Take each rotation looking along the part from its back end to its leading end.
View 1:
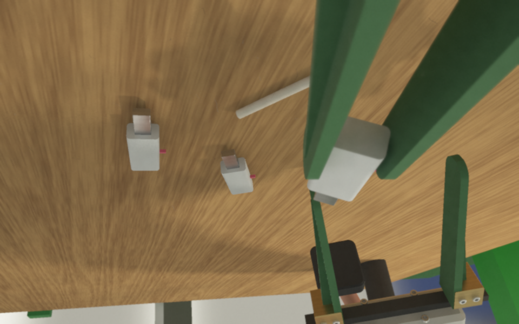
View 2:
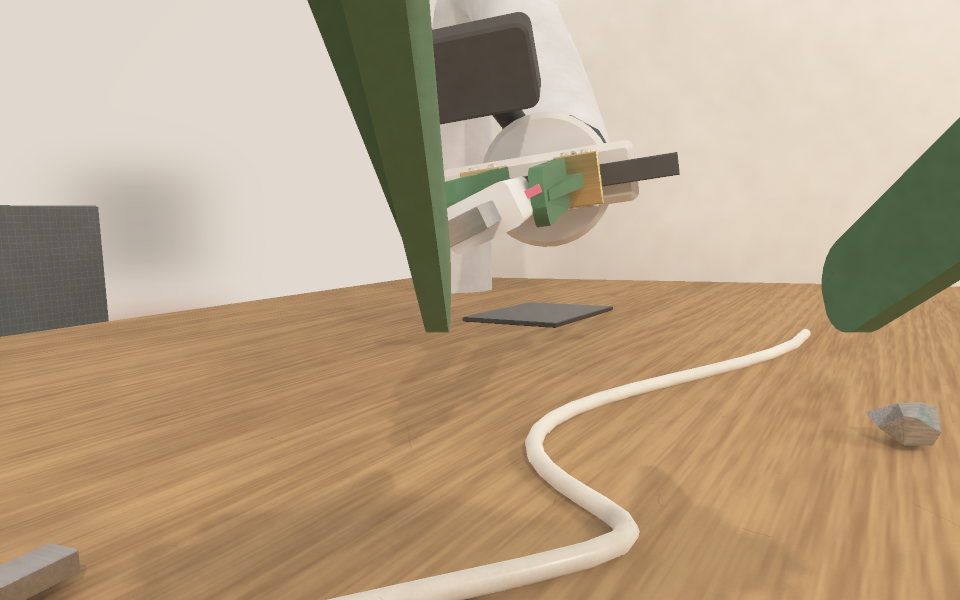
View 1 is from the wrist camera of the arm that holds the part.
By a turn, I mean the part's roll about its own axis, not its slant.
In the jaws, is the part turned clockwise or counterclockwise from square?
clockwise
